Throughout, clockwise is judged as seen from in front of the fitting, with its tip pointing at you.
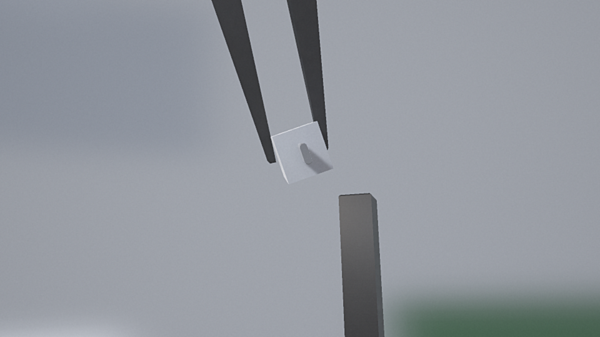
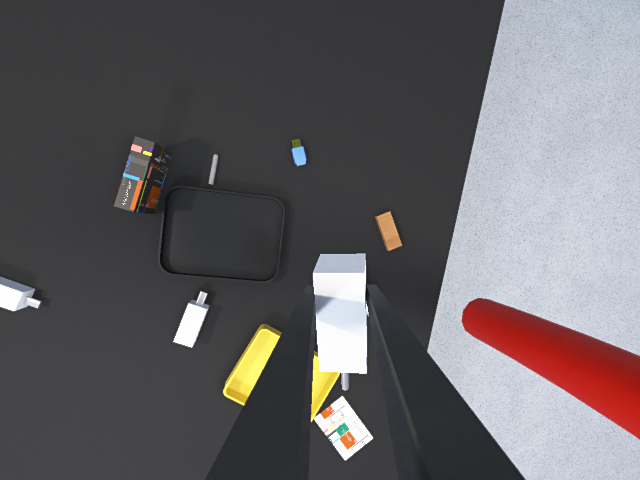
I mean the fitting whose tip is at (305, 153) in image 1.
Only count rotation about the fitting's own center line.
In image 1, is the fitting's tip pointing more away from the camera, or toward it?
toward
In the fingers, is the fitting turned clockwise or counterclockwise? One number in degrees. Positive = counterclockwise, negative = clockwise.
7.1
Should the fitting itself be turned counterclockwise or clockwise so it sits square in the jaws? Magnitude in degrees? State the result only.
7.1° clockwise
